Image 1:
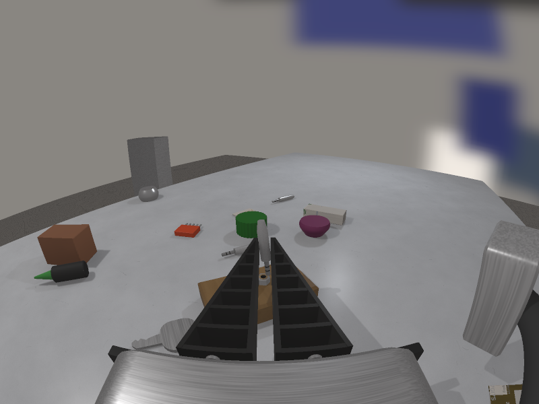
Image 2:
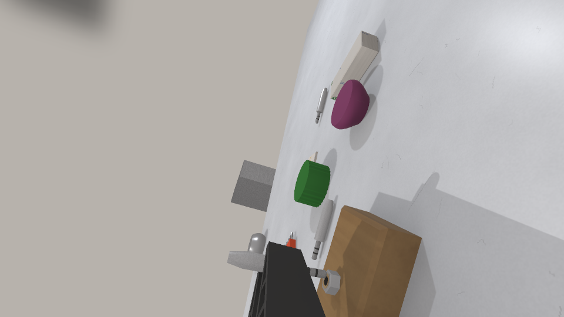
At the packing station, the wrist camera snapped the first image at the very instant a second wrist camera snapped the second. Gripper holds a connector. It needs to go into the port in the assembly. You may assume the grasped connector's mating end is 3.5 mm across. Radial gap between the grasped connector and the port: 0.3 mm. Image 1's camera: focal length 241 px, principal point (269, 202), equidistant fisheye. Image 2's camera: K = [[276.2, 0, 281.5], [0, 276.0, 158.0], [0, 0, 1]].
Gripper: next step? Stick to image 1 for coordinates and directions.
Swing the connector's rear end 5° right, pivoting on its tip. Shift the connector 0.0036 m left. Then push it straight in.
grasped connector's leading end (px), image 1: (268, 274)
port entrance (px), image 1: (263, 276)
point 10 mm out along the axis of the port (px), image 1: (263, 265)
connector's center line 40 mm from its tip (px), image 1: (261, 226)
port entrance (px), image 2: (326, 280)
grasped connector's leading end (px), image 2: (325, 274)
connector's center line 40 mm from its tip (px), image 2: (237, 258)
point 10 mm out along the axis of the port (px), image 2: (305, 275)
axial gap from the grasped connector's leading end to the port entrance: 0.0017 m
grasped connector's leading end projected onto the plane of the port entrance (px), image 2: (329, 275)
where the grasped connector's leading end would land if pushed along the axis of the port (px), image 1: (268, 276)

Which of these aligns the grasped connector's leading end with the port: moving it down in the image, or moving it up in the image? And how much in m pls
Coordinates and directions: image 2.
down, 0.0026 m
